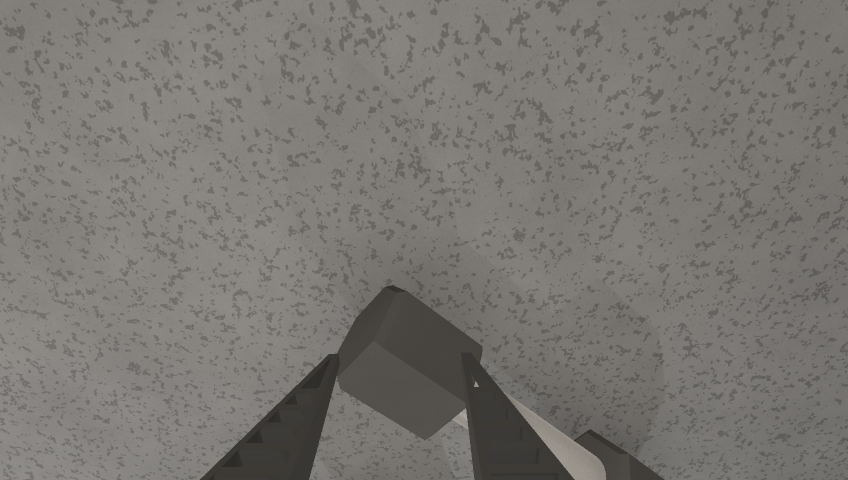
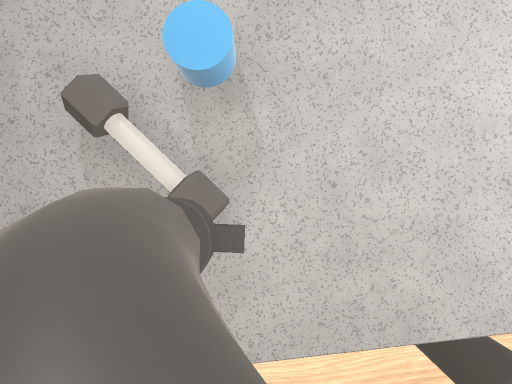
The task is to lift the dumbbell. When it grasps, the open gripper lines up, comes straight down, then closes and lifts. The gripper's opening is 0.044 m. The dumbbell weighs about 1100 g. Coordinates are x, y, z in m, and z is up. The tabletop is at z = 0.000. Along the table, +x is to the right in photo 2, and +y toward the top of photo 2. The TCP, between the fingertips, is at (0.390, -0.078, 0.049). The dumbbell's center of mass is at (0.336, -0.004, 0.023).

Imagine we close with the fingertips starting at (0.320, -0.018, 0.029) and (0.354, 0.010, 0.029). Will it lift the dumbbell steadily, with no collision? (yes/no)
no
